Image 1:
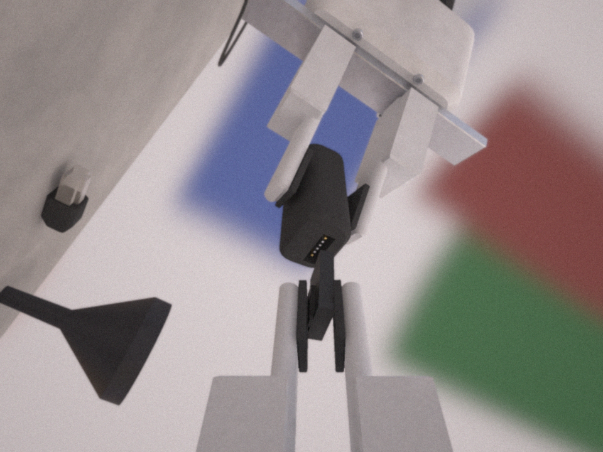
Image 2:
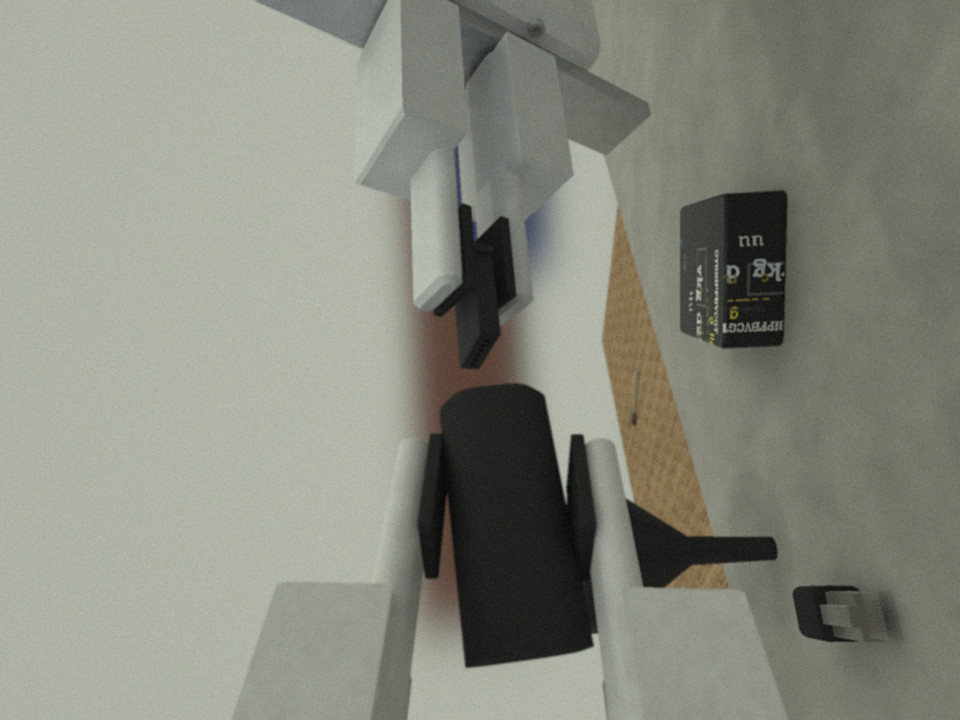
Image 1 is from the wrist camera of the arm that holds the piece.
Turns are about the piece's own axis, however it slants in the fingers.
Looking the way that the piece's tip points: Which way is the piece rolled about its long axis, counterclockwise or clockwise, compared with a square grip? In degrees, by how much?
clockwise, 14°
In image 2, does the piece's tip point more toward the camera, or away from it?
toward
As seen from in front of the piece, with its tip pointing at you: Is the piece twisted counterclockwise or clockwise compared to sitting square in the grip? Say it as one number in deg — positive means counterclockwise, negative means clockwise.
14
